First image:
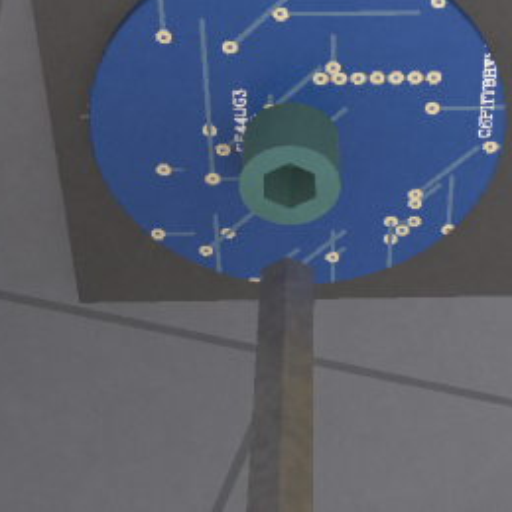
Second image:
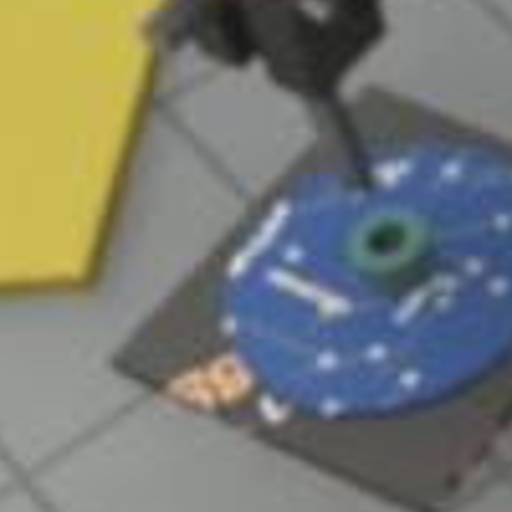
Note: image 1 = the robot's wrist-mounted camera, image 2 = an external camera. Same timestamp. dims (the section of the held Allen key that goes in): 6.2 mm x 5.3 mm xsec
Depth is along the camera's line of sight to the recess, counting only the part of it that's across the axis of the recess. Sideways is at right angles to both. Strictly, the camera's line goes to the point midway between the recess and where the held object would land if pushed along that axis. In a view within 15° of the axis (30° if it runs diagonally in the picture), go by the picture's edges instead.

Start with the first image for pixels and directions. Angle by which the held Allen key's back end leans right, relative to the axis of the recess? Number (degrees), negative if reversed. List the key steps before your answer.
Leading end at (287, 275)
20 mm back along its center line: (282, 442)
If it were straight, that would be at (282, 442)
The difference has a component of 0.1 px left
At about 11.41 px/mm, that's 0.1 / 11.41 = 0.0 mm
Its back end leans asin(0.0 / 20) = 0° that way
Final answer: 0
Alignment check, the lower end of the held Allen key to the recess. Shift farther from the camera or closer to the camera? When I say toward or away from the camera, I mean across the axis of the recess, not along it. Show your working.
The first image: leading end at (287, 275), recess at (289, 186)
The second image: leading end at (359, 184), recess at (386, 238)
Let g be the gap along the axis, d the offset away from the first image's camera, and s the offset to the right in the first image
s ≈ 0.1 mm
In the first image it looks 9.2 mm out along the axis: 0.65 g + 0.76 d = 9.2
In the second image it looks -0.6 mm across the axis (right is positive): 0.85 d - 0.52 s = -0.6
Solving: g = 14.9 mm, d = -0.6 mm
Final answer: Farther
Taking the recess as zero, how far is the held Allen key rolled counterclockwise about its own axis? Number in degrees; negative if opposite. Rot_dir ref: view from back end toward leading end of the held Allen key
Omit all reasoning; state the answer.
0
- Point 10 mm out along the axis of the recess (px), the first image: (287, 247)
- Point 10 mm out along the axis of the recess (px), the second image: (370, 200)
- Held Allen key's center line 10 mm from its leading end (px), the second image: (341, 144)
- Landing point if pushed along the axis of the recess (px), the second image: (383, 241)
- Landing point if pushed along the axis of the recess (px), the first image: (290, 182)
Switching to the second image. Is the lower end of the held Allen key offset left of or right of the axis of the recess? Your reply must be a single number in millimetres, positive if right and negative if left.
-0.6
